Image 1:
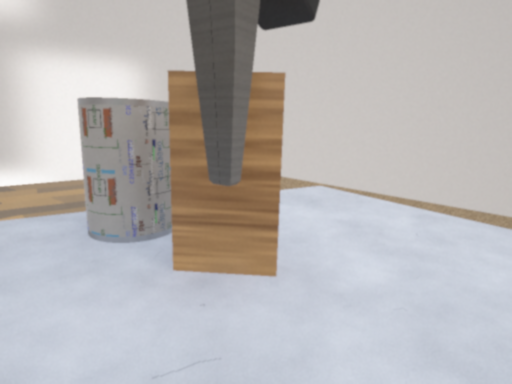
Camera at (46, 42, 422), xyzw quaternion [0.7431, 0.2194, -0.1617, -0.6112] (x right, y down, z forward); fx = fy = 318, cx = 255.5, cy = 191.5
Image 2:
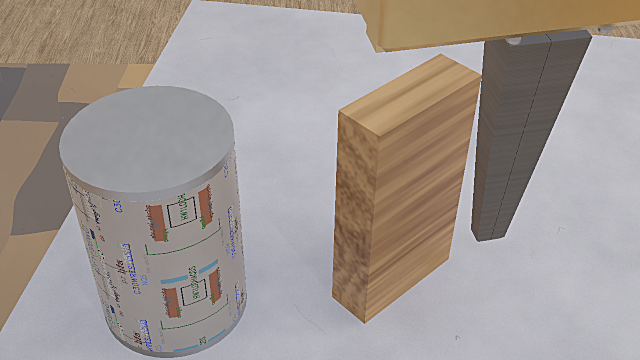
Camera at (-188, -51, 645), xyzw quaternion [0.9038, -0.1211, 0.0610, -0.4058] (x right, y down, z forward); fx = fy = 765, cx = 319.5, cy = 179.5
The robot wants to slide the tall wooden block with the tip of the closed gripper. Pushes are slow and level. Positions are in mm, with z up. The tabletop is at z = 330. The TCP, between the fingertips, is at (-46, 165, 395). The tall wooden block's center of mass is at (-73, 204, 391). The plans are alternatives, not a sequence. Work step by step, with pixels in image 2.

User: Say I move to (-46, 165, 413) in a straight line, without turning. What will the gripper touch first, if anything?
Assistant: Path of the gripper's tip: (487, 235) to (493, 206)
Height above the table: 65 mm to 83 mm
Nothing is in the way.
Answer: Nothing

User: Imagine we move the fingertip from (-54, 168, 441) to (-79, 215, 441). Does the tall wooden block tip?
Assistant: Center of mass: (400, 194)
Path: (483, 156) to (390, 100)
The push is 111 mm up, and the edge of the base is 12 mm past the center of mass.
Tipping takes table friction over about 0.1, and most tables have more.
Answer: Yes.
